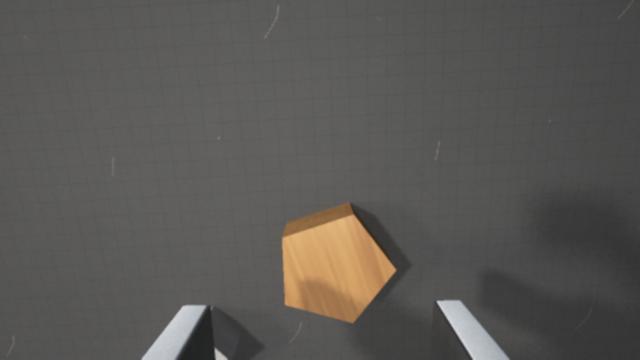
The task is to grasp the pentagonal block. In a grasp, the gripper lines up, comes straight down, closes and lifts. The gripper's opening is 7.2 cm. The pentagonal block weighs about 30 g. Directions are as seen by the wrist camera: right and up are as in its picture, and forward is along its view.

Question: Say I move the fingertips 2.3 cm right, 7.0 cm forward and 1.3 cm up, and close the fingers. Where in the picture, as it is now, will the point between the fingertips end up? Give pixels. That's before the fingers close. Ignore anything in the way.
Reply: [363, 246]

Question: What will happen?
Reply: A finger hits the pentagonal block on the way in.
